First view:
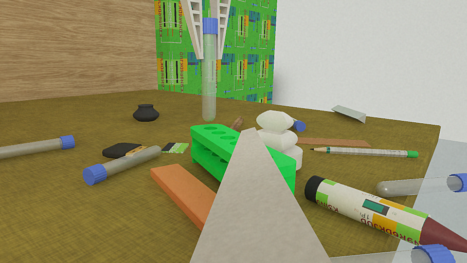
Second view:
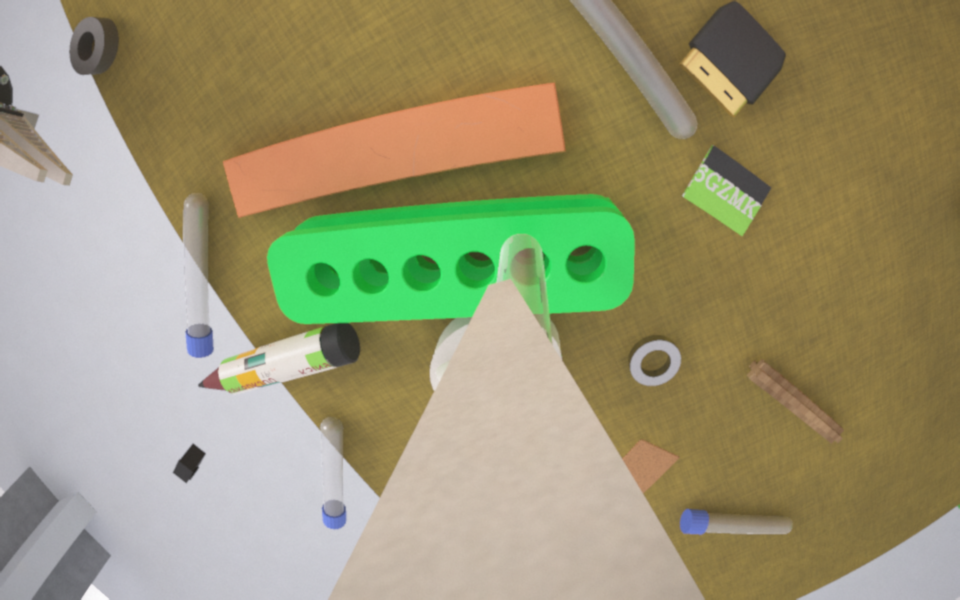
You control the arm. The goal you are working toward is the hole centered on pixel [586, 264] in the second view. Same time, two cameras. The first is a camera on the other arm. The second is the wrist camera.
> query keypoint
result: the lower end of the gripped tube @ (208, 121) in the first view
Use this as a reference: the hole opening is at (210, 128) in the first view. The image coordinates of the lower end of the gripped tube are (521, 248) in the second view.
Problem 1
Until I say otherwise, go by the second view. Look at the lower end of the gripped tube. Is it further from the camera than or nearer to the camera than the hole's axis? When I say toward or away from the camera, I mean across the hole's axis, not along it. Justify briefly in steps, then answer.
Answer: The second view: leading end at (521, 248), hole at (586, 264)
The first view: leading end at (208, 121), hole at (210, 128)
Let g be the gap along the axis, d the offset away from the second view's camera, and s the offset to the right in the second view
s ≈ -18.4 mm
In the second view it looks -10.8 mm out along the axis: 0.36 g + 0.92 d + 0.15 s = -10.8
In the first view it looks 5.8 mm out along the axis: 0.97 g + 0.12 d + 0.2 s = 5.8
Solving: g = 11.4 mm, d = -13.2 mm
Final answer: nearer
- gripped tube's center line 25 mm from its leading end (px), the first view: (208, 91)
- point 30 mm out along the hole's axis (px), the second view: (599, 303)
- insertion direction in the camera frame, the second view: [0.08, -0.41, 0.91]
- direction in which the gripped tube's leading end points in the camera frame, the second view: [0.08, -0.41, 0.91]
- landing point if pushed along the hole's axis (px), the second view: (521, 237)
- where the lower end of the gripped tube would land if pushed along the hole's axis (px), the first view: (208, 134)
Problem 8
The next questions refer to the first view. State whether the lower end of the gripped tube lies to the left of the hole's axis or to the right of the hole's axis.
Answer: left
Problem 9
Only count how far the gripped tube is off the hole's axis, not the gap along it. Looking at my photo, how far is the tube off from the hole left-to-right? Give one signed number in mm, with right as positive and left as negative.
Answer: -1.5 mm
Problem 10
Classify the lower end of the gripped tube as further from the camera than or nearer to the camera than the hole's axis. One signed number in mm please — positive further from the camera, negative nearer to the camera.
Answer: -22.6
